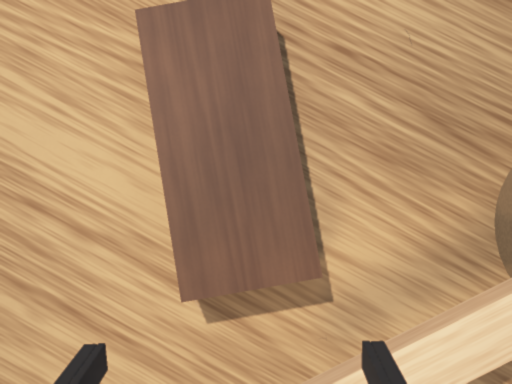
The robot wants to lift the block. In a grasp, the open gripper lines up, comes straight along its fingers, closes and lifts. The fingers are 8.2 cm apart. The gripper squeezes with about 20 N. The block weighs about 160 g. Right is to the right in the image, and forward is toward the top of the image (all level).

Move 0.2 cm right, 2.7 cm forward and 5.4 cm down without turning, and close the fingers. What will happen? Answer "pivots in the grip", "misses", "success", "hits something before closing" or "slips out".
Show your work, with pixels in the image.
Open fingertips: (157, 256) and (335, 254)
Their height above the table: 2.4 cm
Way in: clear.
The fingers overlap it by 0.9 cm from their tips.
Width at the pads: 6.5 cm
Once gripped, the pads press on it about 10° from head-on.
Weight: about 160 g
Center of mass: (228, 146)
The pads can hold that.
Answer: success

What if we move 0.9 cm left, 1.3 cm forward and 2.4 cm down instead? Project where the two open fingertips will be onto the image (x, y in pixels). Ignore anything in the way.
(108, 301) and (321, 298)
